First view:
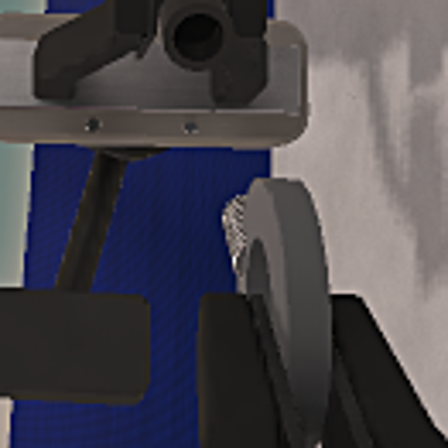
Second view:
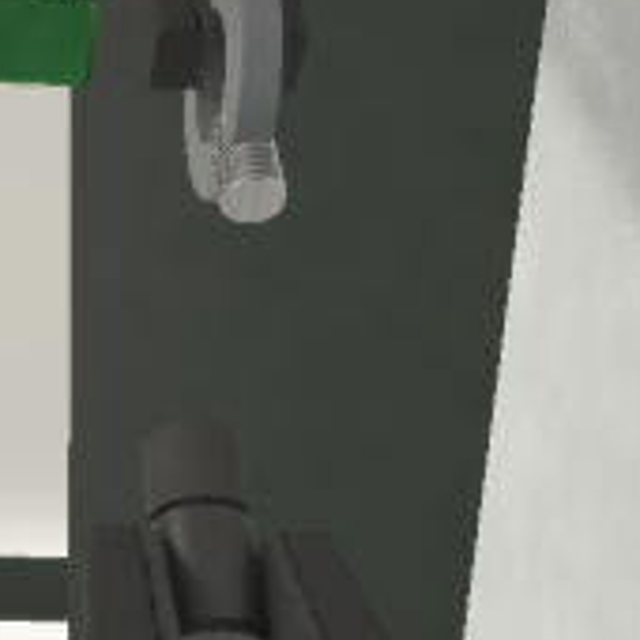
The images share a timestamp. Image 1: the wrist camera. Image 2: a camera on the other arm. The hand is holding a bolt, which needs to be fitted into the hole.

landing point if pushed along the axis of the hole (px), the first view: x=228, y=148
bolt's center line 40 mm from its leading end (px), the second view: x=218, y=35
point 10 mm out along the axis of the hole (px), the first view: x=204, y=56
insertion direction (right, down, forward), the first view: [-0.01, -0.36, 0.93]
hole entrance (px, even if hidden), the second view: x=191, y=447
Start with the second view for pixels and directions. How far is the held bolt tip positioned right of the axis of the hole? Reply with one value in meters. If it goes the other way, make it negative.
0.0145
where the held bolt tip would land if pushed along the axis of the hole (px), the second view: x=284, y=355
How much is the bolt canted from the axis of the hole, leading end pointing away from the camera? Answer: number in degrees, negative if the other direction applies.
-1
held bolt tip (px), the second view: x=253, y=202
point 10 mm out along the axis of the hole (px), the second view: x=184, y=390
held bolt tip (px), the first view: x=248, y=216
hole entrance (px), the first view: x=198, y=37
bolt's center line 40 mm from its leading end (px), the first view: x=292, y=360
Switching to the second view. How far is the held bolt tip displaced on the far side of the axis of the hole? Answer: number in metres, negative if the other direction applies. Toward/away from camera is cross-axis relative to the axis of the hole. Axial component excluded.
-0.0213
